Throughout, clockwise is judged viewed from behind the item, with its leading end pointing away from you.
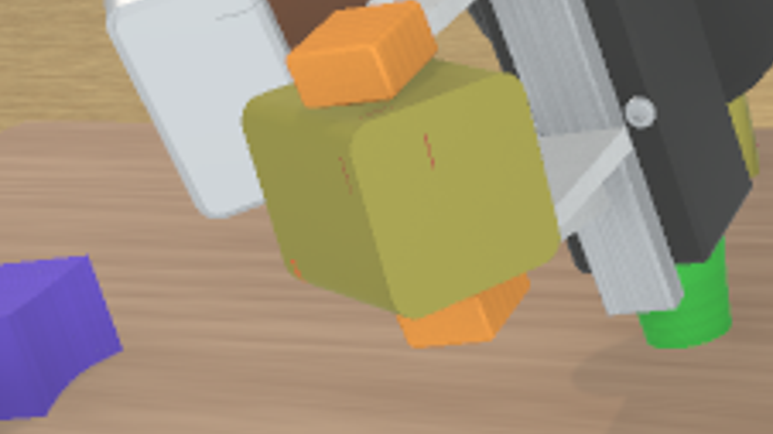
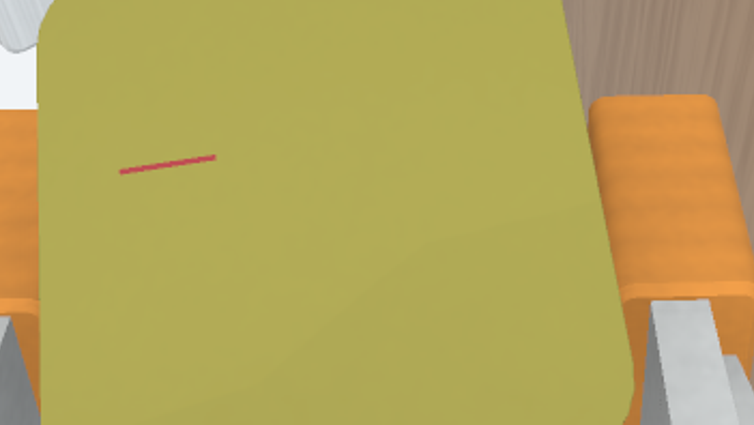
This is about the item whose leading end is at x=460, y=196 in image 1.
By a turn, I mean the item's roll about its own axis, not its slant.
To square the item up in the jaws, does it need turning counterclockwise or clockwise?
clockwise
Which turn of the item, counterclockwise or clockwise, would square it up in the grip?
clockwise
